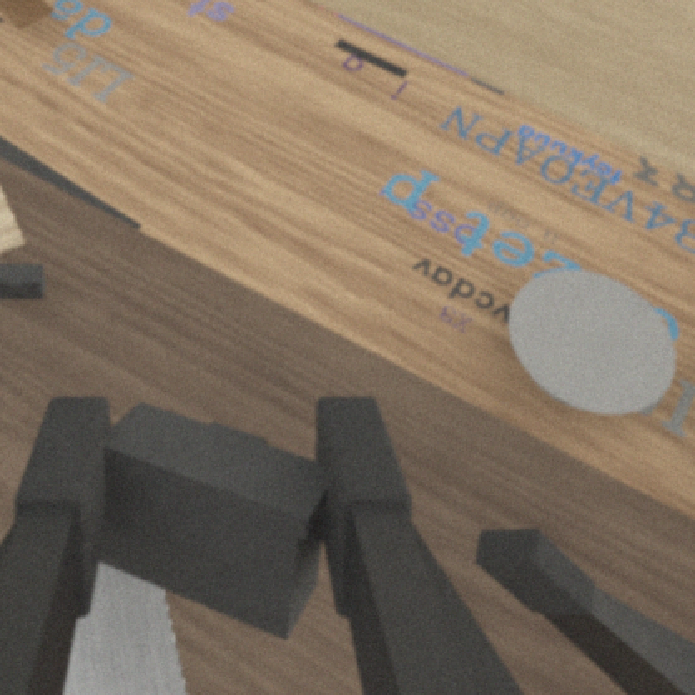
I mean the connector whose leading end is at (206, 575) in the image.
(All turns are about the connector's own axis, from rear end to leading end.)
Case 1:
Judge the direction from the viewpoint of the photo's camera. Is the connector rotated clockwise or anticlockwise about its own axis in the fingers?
Clockwise

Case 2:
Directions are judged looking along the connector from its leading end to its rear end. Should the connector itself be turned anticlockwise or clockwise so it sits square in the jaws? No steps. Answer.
Clockwise

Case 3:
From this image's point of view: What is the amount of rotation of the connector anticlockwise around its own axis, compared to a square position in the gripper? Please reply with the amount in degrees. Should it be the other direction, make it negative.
-26
